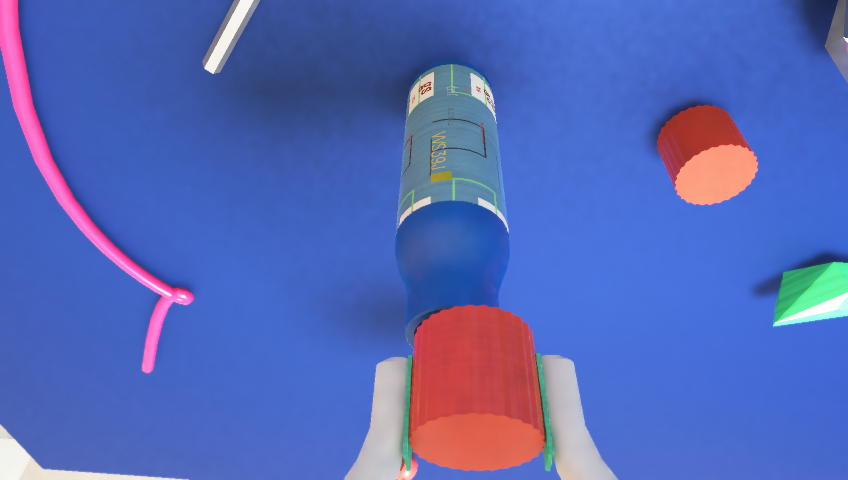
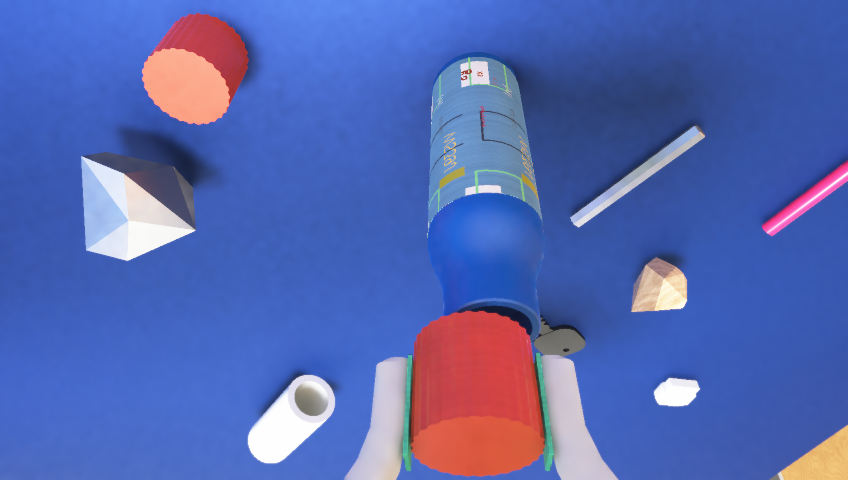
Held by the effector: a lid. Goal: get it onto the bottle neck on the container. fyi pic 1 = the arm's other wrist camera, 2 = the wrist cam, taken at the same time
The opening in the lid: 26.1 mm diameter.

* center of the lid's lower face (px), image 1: [473, 340]

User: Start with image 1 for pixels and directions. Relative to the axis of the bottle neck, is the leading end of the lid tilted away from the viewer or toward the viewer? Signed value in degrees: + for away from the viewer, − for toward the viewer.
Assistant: -1
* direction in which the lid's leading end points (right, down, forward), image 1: [0.04, -0.73, 0.68]
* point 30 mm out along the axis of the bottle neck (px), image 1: [454, 447]
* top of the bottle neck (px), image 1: [453, 336]
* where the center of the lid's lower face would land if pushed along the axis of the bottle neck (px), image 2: [471, 336]
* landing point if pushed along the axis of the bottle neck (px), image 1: [473, 330]
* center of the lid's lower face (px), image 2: [472, 347]
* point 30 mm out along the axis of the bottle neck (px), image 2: [499, 442]
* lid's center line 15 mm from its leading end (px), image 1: [474, 394]
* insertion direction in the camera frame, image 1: [0.03, -0.72, 0.70]
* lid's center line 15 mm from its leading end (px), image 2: [474, 399]

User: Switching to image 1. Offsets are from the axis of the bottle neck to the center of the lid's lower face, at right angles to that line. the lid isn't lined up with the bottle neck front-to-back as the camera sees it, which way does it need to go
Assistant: back, away from the camera
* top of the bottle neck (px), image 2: [491, 330]

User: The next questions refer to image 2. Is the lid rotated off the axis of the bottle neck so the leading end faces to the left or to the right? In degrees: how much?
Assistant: 1° left

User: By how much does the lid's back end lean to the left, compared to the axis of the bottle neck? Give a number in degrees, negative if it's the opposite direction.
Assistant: -1

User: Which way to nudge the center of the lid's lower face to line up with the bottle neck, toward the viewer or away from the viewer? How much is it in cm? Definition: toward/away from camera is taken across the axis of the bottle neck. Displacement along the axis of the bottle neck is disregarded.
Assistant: 0.25 cm toward

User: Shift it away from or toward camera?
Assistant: Toward
